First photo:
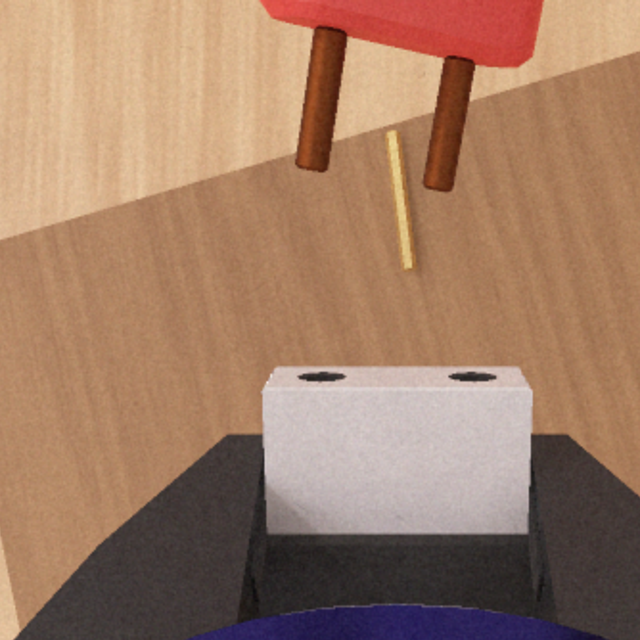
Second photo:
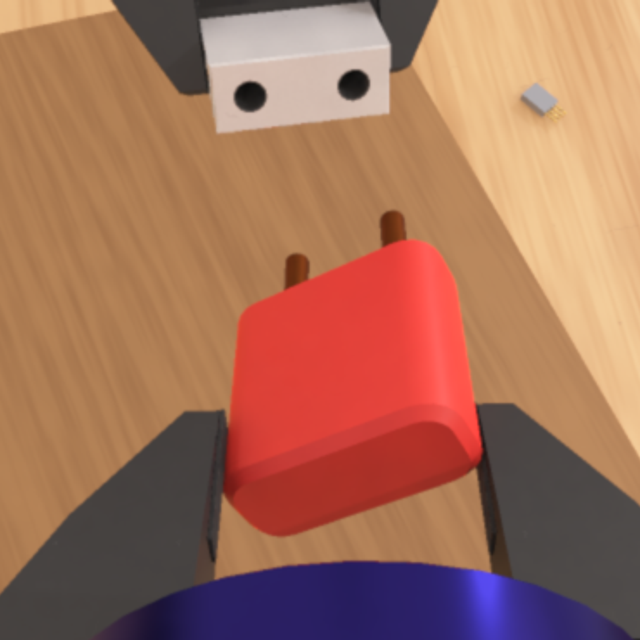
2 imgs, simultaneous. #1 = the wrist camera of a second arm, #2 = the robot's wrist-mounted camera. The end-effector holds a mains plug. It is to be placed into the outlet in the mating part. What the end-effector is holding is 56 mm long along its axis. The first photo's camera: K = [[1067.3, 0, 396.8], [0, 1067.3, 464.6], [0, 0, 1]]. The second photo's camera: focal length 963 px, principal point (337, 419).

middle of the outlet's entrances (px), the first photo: (397, 376)
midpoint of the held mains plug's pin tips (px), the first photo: (375, 180)
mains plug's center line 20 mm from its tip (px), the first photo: (401, 23)
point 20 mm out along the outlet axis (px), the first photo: (397, 213)
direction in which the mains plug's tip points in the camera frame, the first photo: [-0.17, 0.94, 0.29]
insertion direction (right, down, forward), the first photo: [0.00, 0.96, 0.28]
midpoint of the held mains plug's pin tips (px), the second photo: (343, 240)
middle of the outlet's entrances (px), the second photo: (302, 90)
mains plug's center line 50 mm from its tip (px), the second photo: (349, 448)
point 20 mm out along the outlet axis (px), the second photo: (320, 148)
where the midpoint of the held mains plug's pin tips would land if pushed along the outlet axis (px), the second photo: (321, 169)
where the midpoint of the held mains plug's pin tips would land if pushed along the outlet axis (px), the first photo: (376, 353)
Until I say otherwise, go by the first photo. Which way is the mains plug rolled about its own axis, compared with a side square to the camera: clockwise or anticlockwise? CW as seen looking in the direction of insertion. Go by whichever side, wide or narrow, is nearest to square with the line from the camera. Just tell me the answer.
anticlockwise
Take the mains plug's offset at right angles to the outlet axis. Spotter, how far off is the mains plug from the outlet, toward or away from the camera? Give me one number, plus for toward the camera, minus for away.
-16.7 mm
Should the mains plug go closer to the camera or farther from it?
Closer
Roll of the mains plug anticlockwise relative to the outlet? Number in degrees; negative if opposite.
26
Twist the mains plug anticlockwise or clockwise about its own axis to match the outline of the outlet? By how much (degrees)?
clockwise, 26 degrees
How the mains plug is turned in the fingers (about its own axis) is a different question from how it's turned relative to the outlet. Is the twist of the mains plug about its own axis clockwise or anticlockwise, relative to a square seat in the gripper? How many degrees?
anticlockwise, 26 degrees
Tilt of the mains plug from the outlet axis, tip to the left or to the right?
left
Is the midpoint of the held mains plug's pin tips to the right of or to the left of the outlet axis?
left
